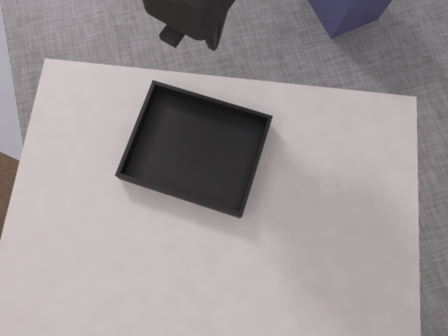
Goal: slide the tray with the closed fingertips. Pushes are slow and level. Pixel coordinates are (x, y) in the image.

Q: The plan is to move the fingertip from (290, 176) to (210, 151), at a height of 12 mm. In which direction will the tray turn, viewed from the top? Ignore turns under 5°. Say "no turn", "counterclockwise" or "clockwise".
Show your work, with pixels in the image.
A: In the image, it goes mostly left.
The center of mass is at (195, 149).
The push's line passes through the center of mass.
Pushing left, through the center of mass, slides it with almost no turn.
Answer: no turn
